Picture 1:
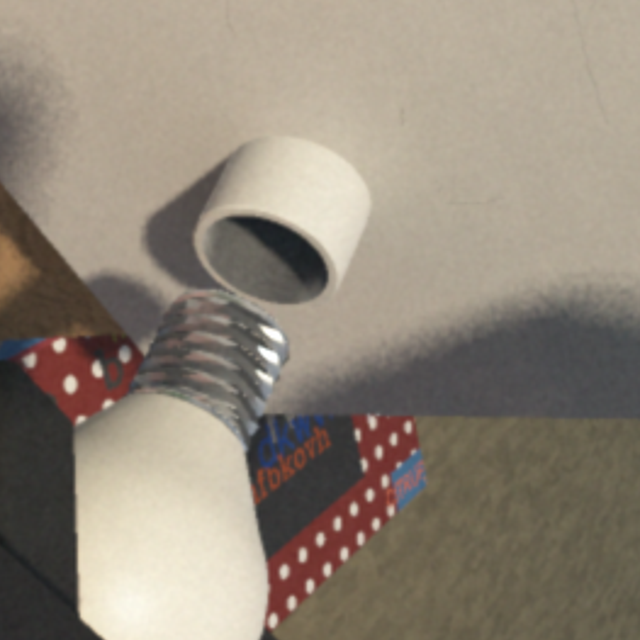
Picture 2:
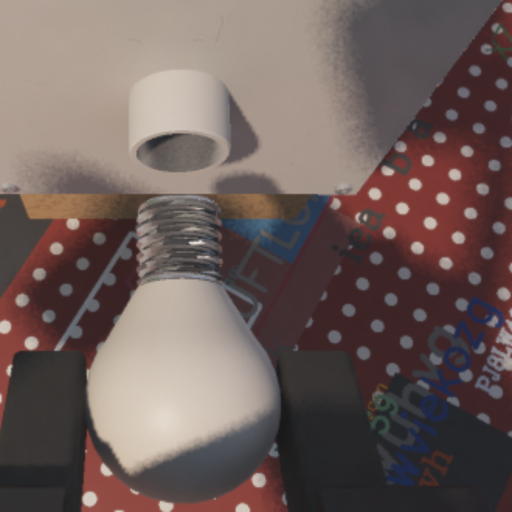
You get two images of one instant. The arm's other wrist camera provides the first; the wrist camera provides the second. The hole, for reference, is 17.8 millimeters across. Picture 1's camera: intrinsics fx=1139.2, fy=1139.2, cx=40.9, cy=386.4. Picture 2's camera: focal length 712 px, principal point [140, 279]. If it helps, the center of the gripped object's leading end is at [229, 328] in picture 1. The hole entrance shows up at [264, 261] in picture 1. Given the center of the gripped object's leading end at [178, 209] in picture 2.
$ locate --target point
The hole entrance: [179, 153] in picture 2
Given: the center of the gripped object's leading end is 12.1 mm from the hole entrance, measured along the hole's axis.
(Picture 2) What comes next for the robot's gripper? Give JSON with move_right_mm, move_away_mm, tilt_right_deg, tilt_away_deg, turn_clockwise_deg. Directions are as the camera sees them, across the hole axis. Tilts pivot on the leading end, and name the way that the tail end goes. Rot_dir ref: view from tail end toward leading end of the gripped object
{"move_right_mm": 0.4, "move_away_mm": 0.0, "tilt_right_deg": 0, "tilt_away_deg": 0, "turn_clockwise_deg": 0}
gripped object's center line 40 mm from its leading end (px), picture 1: [103, 596]
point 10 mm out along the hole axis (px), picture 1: [237, 318]
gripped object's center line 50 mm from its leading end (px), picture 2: [182, 467]
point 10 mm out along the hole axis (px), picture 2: [180, 199]
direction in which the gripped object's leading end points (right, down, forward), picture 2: [0.00, -0.96, 0.28]
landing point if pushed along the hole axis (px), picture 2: [177, 153]
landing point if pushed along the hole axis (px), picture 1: [262, 259]
